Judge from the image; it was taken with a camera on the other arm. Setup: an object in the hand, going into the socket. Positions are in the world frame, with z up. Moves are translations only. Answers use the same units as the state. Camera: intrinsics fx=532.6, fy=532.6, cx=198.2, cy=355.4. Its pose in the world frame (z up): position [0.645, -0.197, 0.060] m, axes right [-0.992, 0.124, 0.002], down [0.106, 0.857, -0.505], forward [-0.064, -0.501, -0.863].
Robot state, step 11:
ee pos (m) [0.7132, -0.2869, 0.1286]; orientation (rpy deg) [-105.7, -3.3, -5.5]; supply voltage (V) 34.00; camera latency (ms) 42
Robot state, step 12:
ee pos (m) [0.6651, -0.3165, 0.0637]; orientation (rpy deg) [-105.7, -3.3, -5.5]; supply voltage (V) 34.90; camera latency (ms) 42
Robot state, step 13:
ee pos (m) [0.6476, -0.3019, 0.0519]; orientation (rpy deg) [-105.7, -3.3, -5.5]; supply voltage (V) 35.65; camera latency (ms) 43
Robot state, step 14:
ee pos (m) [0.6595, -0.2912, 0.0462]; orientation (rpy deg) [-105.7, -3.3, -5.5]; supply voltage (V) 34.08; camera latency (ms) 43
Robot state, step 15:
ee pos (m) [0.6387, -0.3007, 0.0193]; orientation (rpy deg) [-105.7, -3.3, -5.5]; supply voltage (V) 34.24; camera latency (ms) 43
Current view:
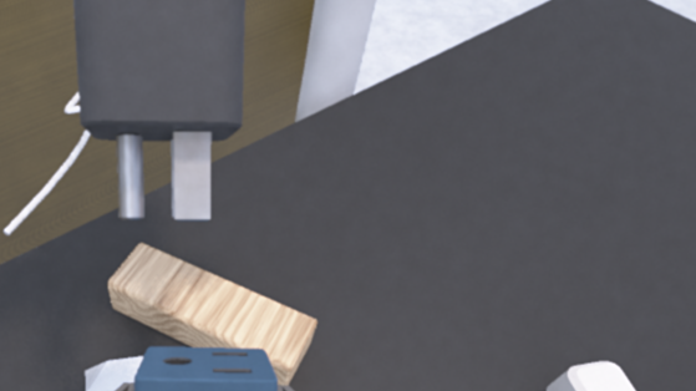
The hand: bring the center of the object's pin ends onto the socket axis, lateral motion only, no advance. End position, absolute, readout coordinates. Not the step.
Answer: [0.6300, -0.3005, 0.0183]
